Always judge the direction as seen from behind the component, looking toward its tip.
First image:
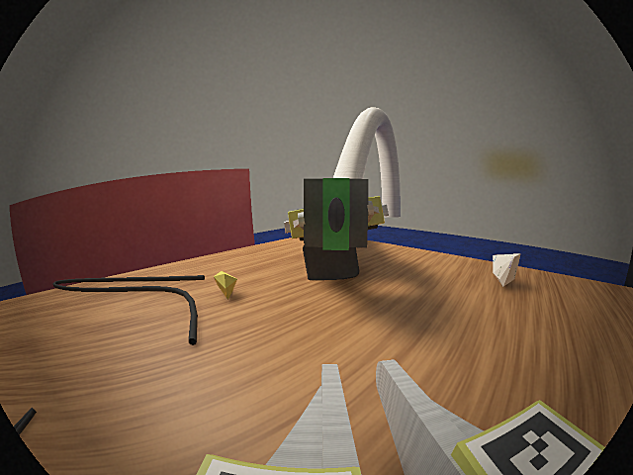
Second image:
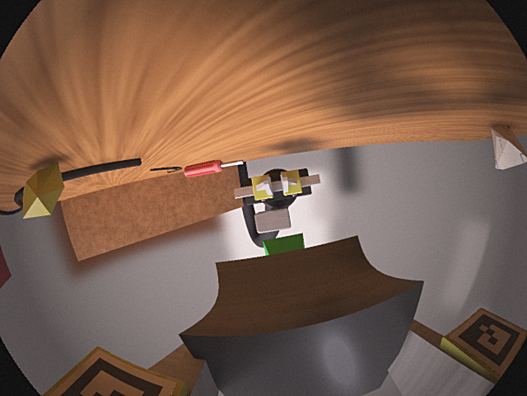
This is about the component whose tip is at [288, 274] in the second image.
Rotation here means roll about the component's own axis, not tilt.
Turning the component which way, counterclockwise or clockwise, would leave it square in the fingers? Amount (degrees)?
10.3 degrees clockwise
